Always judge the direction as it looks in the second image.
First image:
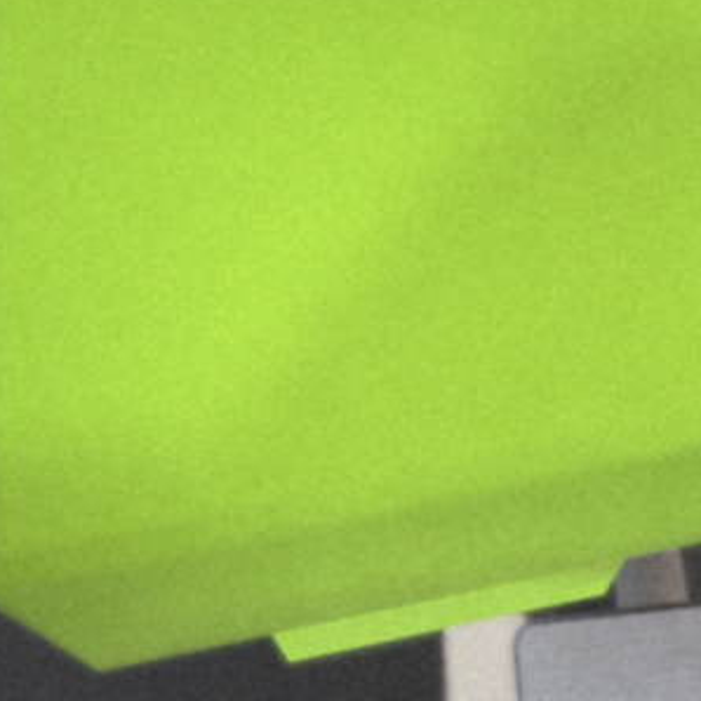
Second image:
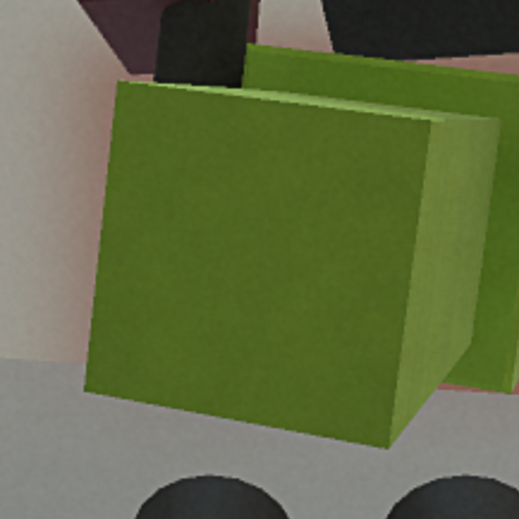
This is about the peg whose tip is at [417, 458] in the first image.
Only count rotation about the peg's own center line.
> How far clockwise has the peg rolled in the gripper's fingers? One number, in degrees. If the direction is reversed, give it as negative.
11

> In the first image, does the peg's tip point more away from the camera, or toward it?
away

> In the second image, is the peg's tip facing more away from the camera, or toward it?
toward
